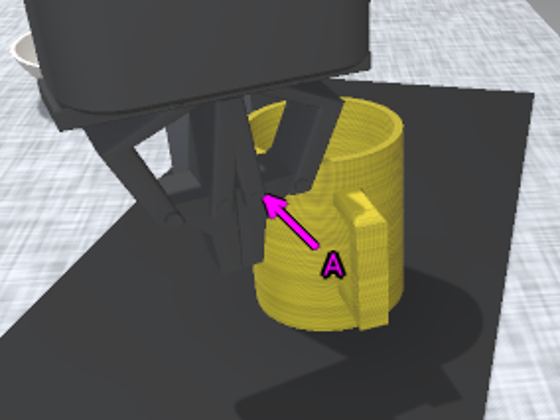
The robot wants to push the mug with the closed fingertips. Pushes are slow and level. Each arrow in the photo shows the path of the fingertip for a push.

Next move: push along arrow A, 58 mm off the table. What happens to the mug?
It slides, and turns clockwise by about 20° (seen from above).
